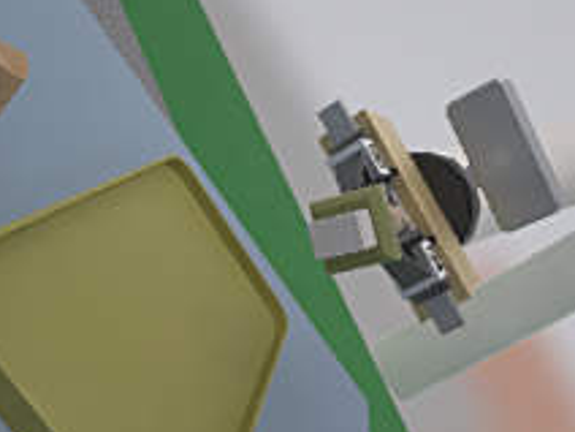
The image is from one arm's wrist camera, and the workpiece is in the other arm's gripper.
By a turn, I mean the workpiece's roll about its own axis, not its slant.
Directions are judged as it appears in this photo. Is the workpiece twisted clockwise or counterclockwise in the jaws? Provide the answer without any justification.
Clockwise
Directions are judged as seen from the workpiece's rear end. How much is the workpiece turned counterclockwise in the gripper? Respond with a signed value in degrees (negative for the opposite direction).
16
